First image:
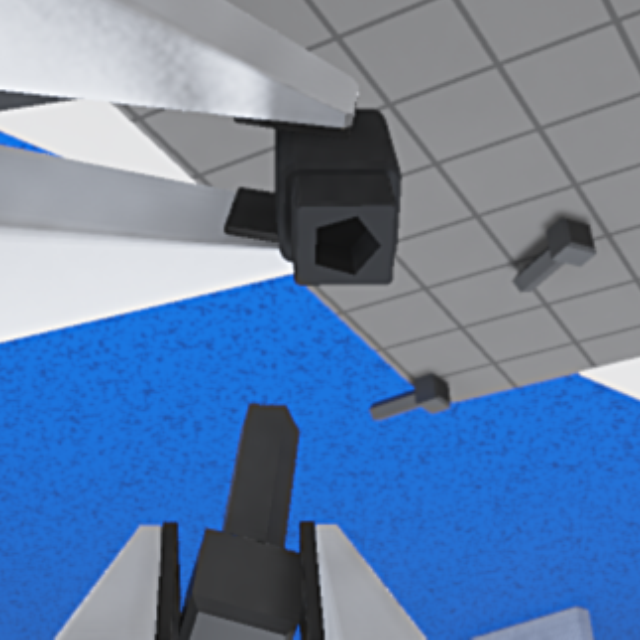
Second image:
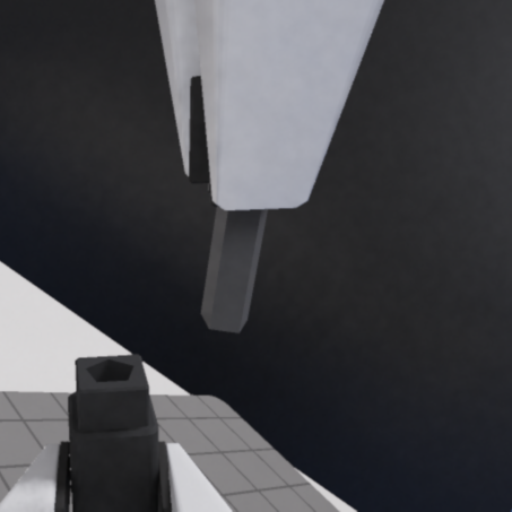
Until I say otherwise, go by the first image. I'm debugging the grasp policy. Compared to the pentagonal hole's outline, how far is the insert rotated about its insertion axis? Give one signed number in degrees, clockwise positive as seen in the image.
13°
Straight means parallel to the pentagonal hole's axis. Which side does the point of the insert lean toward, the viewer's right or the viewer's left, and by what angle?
The viewer's right, 9°
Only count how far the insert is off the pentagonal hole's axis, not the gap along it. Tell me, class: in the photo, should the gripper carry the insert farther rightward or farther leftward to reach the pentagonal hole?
It should carry it farther rightward.
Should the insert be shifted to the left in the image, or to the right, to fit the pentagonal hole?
It should be shifted to the right.
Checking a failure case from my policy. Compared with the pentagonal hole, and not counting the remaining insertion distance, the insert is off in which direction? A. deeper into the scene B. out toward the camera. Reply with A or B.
A
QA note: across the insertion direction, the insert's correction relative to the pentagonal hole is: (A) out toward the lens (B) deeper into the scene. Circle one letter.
A
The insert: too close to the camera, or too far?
Too far
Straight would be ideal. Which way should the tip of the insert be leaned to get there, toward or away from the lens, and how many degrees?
Away from the lens, 3°
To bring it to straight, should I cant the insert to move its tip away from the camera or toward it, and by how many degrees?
Tip away from the camera, 3°
